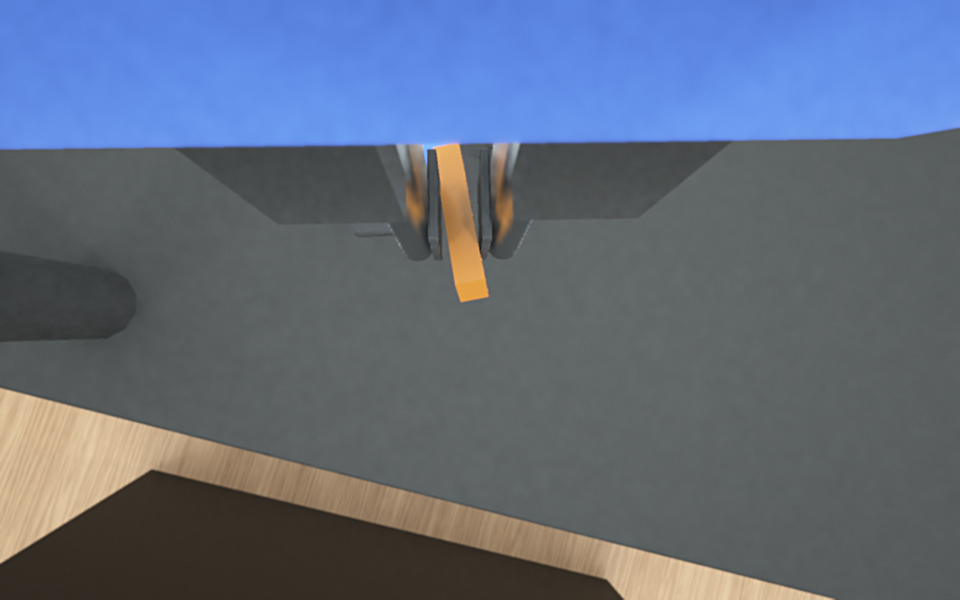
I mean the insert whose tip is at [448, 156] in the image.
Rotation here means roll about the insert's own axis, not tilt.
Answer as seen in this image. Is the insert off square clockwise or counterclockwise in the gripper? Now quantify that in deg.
Counterclockwise, 7 deg
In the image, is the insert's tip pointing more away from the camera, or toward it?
Away
